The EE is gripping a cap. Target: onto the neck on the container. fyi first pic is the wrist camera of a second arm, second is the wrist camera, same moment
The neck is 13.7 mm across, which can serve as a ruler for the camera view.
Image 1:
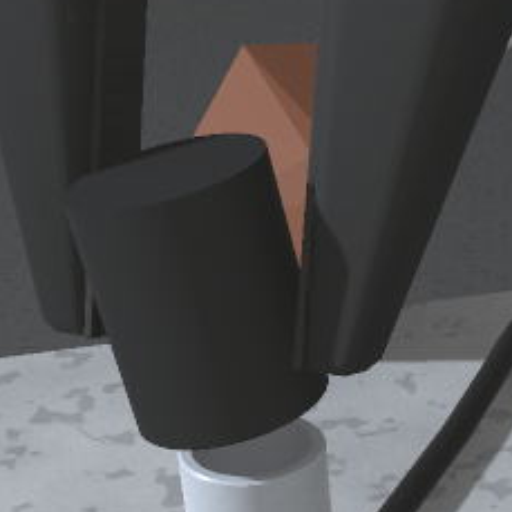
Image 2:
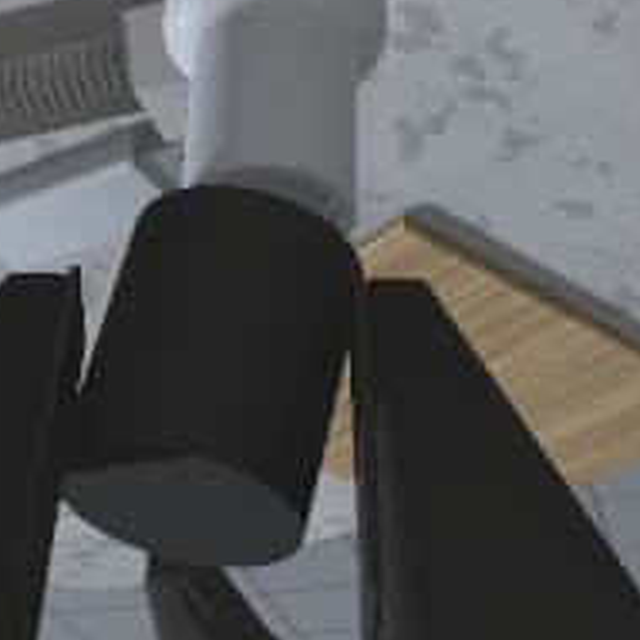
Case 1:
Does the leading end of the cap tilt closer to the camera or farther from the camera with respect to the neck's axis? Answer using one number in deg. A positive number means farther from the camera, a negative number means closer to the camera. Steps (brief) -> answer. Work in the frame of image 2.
If it were straight, the cap would be seen about 55° from end-on
It's seen about 56° from end-on
Its back end leans 56 - 55 = 1° farther from the camera, so its leading end points closer to the camera
Final answer: -1
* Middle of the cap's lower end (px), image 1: (234, 405)
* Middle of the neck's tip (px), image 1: (251, 445)
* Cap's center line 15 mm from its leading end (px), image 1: (187, 247)
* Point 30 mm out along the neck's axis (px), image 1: (216, 119)
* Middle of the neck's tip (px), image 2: (268, 217)
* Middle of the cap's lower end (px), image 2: (248, 256)
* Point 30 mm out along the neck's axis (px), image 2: (256, 577)
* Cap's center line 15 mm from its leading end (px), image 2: (200, 426)
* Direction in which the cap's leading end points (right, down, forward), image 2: [0.22, -0.75, 0.62]
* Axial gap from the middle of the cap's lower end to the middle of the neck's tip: 3.8 mm
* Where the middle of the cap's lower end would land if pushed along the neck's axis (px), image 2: (250, 216)
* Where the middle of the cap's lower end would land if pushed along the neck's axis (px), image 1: (238, 442)
